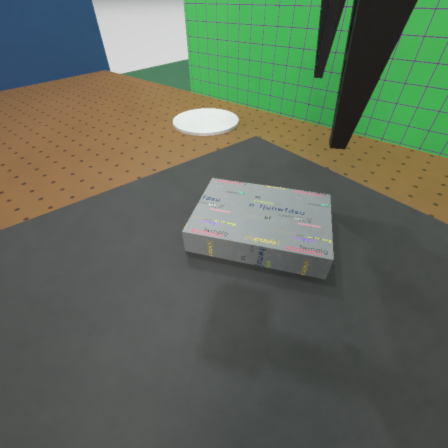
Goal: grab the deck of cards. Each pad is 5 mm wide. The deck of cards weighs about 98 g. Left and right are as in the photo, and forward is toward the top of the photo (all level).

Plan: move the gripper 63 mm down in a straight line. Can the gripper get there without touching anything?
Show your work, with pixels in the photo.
Path of the gripper's tip: (324, 101) to (300, 202)
Height above the table: 95 mm to 31 mm
Nothing is in the way.
Answer: Yes
